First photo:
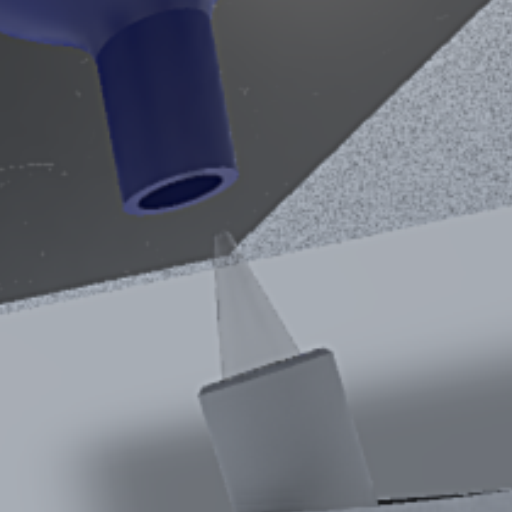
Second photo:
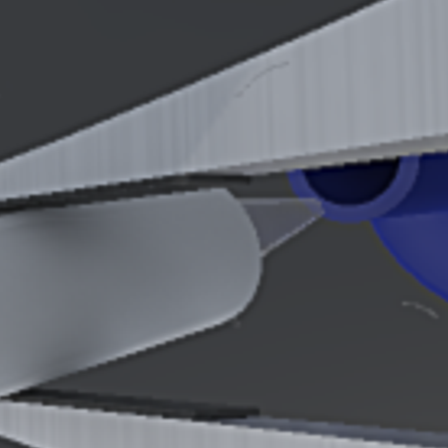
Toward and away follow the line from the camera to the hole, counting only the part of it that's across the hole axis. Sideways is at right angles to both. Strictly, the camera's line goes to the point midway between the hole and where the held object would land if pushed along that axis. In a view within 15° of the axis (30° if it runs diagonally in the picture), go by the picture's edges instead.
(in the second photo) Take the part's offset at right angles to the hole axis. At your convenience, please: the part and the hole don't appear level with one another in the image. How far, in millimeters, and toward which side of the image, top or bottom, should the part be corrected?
Toward the top, 6.1 mm
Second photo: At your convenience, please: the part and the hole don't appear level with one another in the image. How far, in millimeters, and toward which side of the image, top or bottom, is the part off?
Toward the bottom, 6.1 mm
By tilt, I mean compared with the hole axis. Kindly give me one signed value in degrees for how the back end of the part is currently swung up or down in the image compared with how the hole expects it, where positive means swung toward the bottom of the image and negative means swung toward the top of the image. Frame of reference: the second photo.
+8°
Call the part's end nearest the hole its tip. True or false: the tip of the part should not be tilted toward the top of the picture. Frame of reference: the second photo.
True
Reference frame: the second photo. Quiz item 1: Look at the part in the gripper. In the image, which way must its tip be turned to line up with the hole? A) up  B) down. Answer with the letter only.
B
